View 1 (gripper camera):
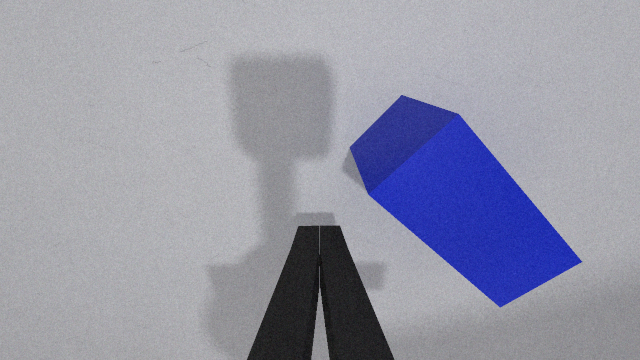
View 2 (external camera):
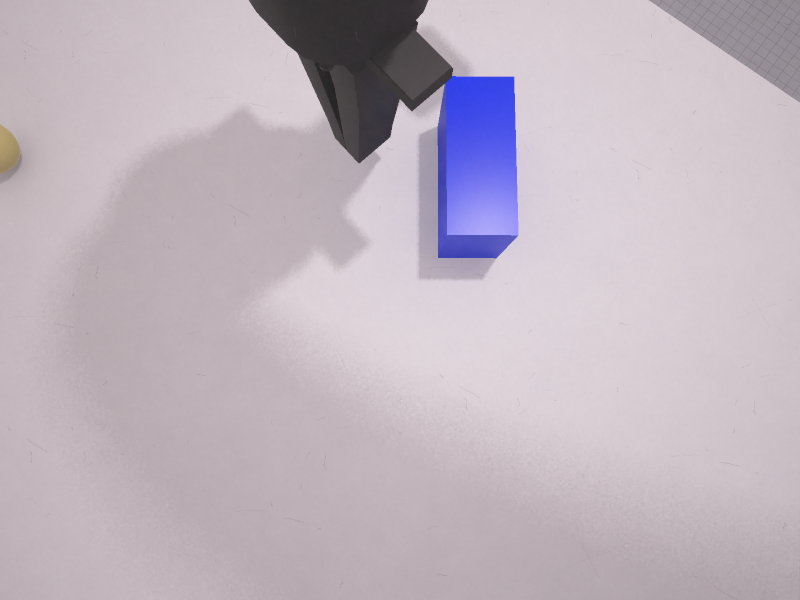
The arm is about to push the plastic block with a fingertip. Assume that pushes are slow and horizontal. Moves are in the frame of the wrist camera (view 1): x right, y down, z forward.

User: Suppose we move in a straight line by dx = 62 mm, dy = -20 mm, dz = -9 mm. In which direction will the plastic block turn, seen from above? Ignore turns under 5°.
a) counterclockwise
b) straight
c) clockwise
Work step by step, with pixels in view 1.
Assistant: The push goes from (319, 244) to (452, 206).
In view 1, it goes mostly right.
The center of mass is at (448, 196). Projected to the push's height, it's at (444, 192).
The push's line passes below the center of mass.
Pushing right, below the center of mass, turns it counterclockwise.
Answer: a

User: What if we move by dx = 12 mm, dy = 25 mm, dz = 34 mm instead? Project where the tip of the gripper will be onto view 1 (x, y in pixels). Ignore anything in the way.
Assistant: (338, 268)

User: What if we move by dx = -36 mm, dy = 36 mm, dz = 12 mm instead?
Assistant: (253, 304)
